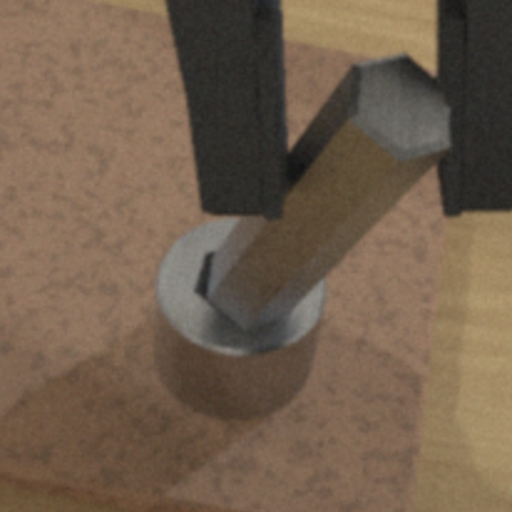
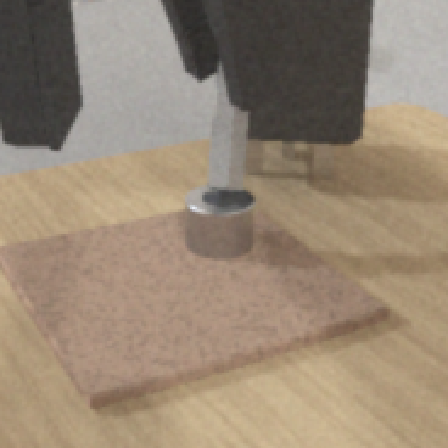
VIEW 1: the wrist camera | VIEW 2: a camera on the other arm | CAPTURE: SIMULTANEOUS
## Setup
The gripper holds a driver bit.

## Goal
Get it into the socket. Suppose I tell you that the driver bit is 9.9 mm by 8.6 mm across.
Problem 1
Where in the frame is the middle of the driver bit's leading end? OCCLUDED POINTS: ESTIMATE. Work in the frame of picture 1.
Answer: [248, 286]
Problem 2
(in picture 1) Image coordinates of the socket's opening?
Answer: [242, 280]
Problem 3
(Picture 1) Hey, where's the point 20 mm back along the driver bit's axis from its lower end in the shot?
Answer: [314, 209]
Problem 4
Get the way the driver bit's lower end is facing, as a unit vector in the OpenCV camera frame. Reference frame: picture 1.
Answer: [-0.37, 0.45, 0.81]
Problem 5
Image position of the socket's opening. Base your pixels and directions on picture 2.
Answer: [220, 198]
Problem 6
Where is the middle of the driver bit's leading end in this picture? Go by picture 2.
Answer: [224, 189]
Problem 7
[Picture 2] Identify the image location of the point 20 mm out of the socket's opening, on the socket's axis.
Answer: [222, 124]
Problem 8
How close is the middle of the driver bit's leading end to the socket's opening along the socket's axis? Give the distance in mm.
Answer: 1.6 mm
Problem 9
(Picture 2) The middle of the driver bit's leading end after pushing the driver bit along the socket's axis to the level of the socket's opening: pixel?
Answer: [224, 195]
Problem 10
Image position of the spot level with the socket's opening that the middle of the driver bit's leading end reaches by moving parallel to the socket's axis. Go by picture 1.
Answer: [247, 296]
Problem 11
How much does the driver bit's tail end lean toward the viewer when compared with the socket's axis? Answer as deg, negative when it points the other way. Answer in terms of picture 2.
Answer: -20.1
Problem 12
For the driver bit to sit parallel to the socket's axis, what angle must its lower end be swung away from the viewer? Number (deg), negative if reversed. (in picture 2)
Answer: +20.1
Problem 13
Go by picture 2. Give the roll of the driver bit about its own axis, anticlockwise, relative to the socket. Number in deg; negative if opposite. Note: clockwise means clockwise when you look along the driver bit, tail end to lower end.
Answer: +8.0
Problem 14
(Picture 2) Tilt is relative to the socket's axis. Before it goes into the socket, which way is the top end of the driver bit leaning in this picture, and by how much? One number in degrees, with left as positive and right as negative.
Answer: -2.8°
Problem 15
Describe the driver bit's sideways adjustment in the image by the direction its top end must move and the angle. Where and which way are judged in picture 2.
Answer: Left, 2.8°
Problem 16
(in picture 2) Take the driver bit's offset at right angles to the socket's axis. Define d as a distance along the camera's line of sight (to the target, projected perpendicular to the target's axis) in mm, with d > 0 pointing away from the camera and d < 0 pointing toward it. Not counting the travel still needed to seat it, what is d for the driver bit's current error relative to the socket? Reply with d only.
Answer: 1.7
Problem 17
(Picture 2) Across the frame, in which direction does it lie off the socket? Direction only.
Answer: right
